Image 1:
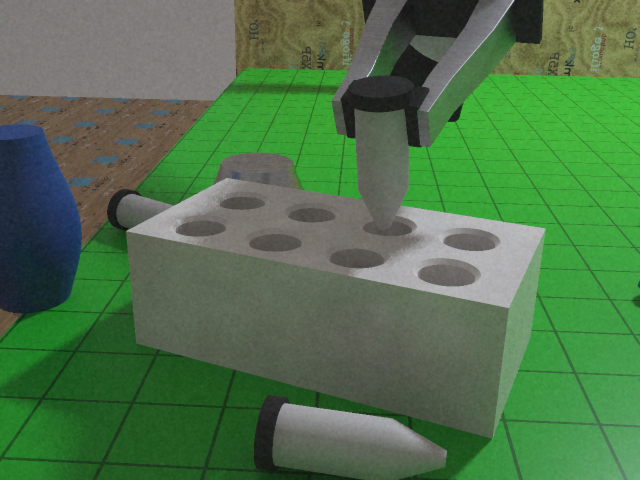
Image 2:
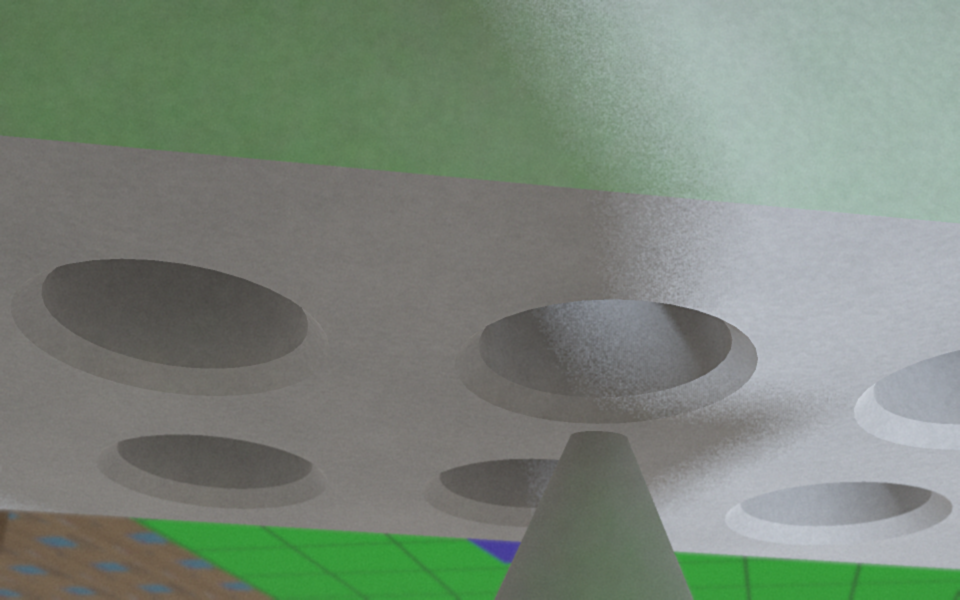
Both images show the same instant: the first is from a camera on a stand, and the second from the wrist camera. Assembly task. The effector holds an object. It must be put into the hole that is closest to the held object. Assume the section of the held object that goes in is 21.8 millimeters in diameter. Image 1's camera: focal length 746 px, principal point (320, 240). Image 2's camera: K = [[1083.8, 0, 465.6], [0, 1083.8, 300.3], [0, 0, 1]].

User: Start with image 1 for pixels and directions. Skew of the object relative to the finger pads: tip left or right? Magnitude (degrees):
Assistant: 0.4° right
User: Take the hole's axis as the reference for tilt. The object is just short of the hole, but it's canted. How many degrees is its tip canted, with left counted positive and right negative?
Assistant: -3.6°
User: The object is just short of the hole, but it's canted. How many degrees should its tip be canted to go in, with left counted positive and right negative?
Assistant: +3.6°
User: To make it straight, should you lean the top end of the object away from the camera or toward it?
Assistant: away
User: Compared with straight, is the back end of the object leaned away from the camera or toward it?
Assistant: Toward the camera
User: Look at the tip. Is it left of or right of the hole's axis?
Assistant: left
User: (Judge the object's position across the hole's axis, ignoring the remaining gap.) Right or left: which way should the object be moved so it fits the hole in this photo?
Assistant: right
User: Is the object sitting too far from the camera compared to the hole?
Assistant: No
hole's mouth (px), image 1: (387, 225)
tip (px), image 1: (384, 227)
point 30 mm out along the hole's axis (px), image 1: (390, 161)
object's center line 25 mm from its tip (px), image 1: (382, 175)
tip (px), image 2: (598, 437)
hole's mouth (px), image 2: (604, 369)
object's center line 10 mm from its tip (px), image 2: (596, 542)
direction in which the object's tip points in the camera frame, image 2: [0.06, -0.95, 0.32]
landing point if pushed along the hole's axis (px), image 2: (598, 410)
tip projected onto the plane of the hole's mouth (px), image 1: (383, 232)
